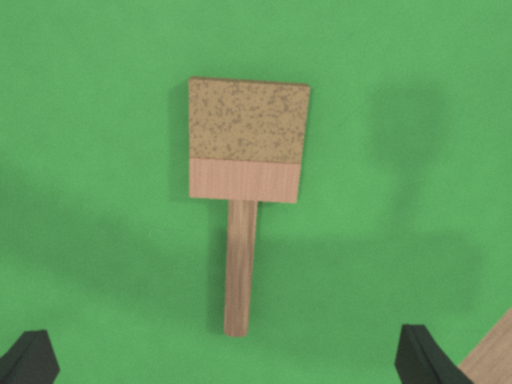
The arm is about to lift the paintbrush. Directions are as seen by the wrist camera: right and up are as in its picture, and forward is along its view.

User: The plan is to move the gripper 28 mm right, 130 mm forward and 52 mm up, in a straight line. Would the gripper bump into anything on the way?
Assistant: Yes

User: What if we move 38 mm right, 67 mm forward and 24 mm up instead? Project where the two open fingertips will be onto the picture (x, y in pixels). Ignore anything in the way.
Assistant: (210, 239) and (424, 235)

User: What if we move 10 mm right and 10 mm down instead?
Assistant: (88, 383) and (431, 378)
